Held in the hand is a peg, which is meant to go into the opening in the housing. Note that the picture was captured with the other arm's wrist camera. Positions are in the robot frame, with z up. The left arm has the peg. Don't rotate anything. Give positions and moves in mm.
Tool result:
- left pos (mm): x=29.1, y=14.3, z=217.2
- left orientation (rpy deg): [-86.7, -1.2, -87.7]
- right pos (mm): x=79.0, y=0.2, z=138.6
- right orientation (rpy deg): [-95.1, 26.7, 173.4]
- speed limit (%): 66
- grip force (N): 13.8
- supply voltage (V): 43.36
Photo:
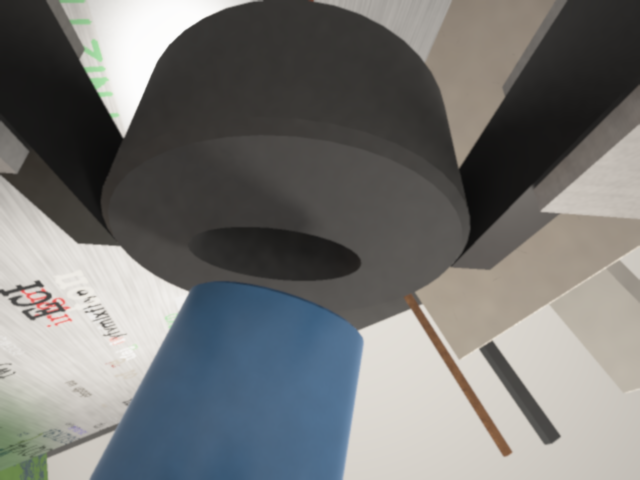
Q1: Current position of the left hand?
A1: x=29.1, y=14.3, z=217.2
